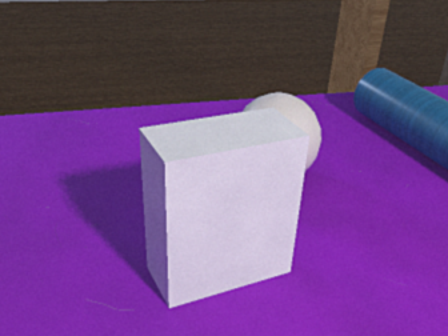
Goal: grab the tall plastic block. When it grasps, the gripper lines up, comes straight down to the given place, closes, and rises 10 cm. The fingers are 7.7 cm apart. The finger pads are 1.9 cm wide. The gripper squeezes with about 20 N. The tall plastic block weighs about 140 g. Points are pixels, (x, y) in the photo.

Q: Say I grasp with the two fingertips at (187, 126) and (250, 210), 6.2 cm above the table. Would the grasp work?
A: Yes.
